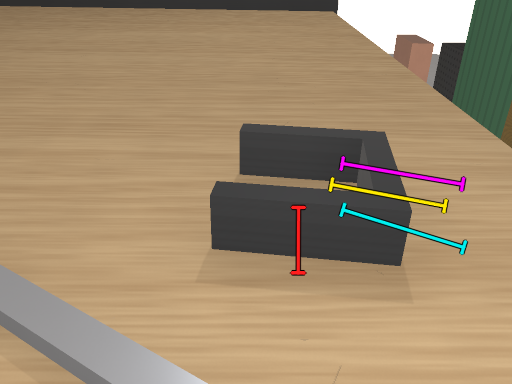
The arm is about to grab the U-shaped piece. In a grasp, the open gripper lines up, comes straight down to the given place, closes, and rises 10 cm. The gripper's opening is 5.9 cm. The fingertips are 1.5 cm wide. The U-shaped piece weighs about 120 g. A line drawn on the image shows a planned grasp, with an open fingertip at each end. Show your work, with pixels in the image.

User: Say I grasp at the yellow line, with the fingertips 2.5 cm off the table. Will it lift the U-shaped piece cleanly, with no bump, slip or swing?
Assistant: Open fingertips: (331, 184) and (444, 206)
Way in: clear.
The fingers overlap it by 0.7 cm from their tips.
Width at the pads: 1.9 cm
Once gripped, the pads press on it head-on.
Weight: about 120 g
Center of mass: (327, 184), 3.8 cm horizontally from the middle of where it's gripped
The pads can hold that.
Answer: Yes.
